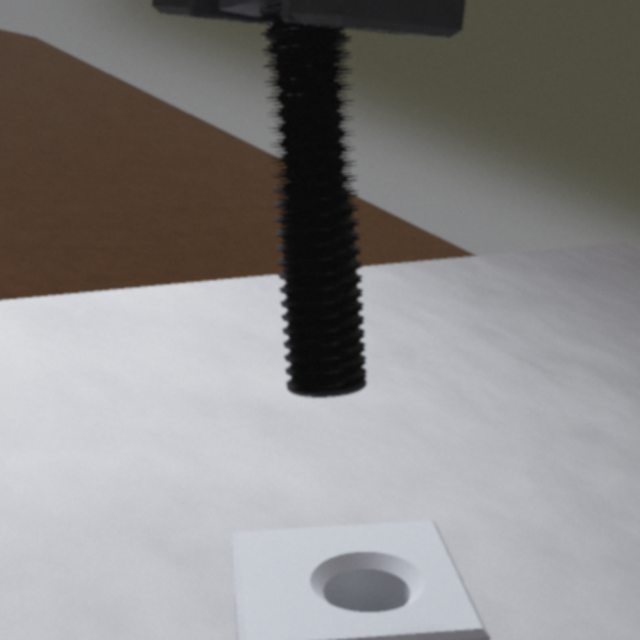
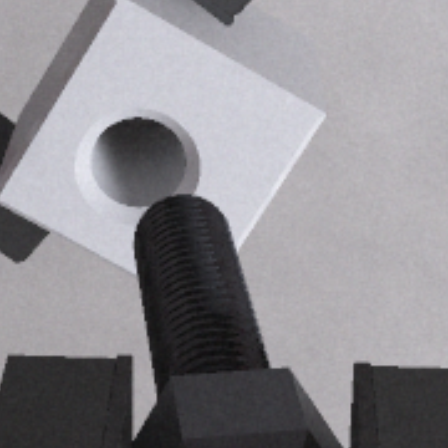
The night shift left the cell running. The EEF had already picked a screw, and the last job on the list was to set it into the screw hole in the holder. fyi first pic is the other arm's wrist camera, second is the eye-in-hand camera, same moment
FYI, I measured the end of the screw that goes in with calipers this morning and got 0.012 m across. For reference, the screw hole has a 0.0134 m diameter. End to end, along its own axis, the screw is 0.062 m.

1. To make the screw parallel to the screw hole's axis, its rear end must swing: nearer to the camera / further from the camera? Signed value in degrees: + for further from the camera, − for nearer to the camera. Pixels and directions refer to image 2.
0

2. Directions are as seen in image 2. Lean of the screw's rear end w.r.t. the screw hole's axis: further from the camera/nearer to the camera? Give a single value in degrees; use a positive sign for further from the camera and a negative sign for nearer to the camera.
0

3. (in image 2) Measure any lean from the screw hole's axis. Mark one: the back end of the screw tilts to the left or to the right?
right

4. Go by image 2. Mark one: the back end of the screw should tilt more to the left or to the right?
left

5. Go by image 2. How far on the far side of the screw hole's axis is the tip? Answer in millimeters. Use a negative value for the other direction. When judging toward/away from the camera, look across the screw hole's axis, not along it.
-3.2

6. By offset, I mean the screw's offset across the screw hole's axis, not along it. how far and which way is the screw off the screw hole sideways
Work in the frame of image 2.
6.5 mm right

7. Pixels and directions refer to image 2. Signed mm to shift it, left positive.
6.5 mm
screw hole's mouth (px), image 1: (367,580)
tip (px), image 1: (326,387)
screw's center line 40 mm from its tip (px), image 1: (309,91)
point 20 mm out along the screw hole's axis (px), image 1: (369,460)
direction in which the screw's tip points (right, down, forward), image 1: [0.06, 0.95, 0.30]
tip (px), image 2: (181,237)
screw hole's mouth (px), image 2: (137,167)
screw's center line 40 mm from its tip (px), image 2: (219,406)
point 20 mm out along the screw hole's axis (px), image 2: (129,224)
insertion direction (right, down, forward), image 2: [-0.02, -0.26, 0.97]
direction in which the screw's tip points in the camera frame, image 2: [-0.13, -0.27, 0.95]
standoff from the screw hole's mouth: 29.6 mm
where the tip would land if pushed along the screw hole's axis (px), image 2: (187,151)
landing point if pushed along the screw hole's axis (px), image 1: (326,567)

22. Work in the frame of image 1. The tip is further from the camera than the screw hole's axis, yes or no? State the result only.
yes

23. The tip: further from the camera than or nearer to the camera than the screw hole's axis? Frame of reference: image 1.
further
